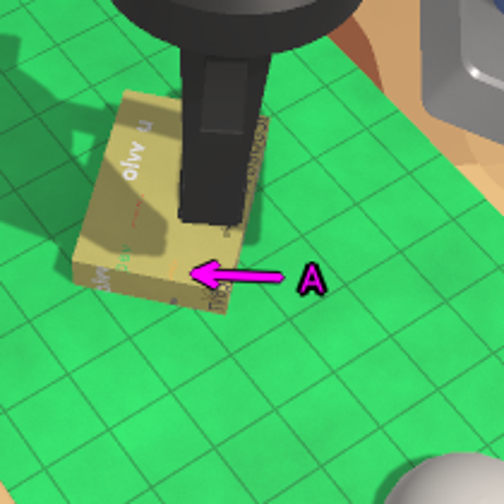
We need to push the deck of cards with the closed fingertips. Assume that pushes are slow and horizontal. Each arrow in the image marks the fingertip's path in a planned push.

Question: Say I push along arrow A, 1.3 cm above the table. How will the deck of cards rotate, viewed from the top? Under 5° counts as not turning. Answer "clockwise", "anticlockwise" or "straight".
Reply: clockwise

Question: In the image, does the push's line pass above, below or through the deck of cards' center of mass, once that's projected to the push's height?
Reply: Below it

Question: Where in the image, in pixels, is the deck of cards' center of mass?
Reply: (173, 199)

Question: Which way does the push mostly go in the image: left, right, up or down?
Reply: left
